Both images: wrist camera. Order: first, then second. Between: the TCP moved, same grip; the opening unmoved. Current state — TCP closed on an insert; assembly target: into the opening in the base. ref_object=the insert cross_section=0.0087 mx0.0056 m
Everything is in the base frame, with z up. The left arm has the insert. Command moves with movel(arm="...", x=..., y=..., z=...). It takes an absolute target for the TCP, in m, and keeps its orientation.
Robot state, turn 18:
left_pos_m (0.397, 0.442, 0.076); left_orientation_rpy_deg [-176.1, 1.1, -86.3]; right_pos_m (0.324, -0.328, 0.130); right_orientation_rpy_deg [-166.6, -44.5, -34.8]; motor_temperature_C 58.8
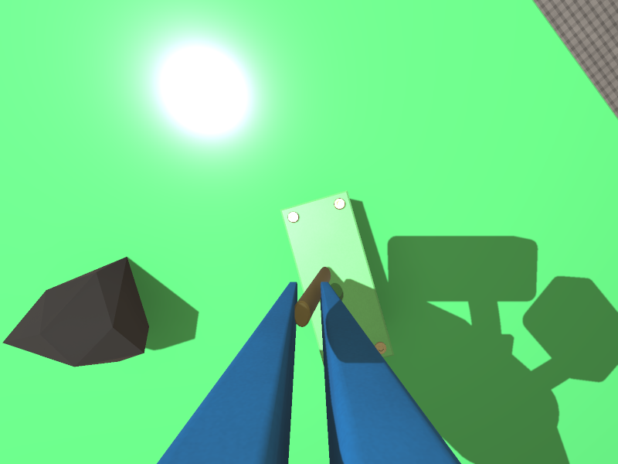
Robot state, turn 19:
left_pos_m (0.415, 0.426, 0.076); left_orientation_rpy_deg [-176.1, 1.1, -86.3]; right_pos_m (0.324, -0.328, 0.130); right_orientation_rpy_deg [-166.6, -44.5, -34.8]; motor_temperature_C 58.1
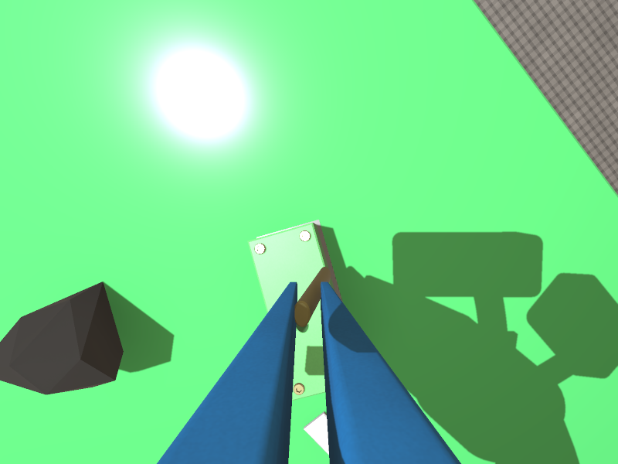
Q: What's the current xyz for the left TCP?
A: (0.415, 0.426, 0.076)
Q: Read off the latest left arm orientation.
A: [-176.1, 1.1, -86.3]
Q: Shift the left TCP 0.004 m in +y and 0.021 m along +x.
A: movel(arm="left", x=0.436, y=0.430, z=0.076)
